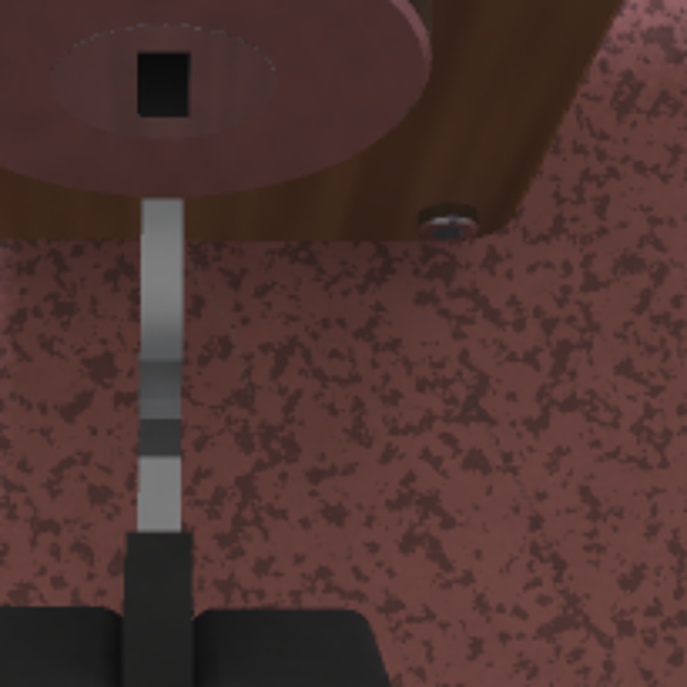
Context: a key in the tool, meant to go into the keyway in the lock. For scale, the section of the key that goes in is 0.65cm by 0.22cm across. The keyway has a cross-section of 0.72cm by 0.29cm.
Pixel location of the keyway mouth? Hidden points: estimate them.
(163, 85)
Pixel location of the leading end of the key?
(162, 207)
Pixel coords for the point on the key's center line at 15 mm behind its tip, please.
(159, 474)
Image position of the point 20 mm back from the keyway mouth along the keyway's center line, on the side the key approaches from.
(160, 435)
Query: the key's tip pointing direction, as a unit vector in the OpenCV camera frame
[0.01, -0.99, 0.16]
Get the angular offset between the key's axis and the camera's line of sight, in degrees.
66
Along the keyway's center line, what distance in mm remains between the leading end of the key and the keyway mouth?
7 mm
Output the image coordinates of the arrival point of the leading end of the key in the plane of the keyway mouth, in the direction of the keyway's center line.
(163, 85)
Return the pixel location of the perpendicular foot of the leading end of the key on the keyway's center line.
(162, 207)
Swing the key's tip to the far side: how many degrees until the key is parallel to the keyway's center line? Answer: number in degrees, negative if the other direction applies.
0
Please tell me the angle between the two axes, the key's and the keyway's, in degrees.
0
